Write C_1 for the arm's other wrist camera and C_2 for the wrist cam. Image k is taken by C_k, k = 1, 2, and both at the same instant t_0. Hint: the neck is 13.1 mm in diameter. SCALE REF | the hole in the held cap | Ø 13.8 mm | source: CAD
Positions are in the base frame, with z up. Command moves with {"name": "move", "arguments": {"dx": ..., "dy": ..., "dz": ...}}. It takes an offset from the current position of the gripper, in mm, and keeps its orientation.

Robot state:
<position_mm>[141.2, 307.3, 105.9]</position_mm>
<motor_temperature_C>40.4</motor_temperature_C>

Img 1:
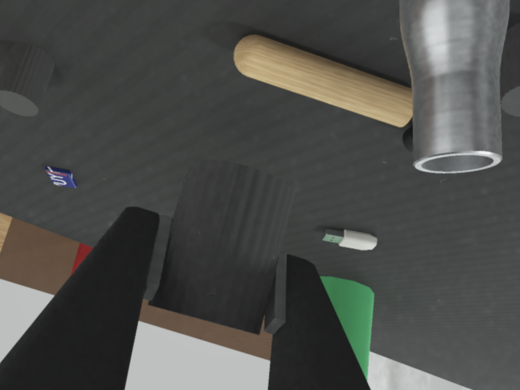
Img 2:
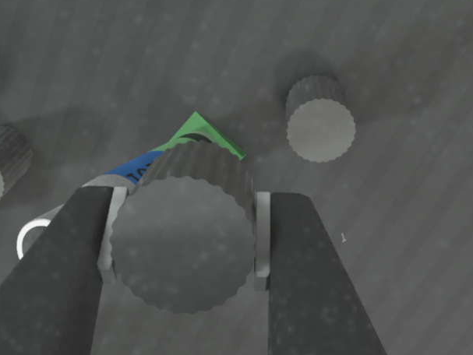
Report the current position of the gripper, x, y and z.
[141.2, 307.3, 105.9]
